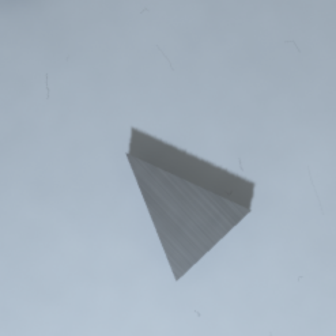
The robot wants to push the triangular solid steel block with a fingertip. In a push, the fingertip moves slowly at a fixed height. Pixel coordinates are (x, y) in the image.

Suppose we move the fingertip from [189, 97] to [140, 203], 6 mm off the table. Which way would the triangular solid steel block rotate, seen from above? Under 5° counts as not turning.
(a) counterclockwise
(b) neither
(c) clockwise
a

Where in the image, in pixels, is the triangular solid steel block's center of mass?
[184, 214]

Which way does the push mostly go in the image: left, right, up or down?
down
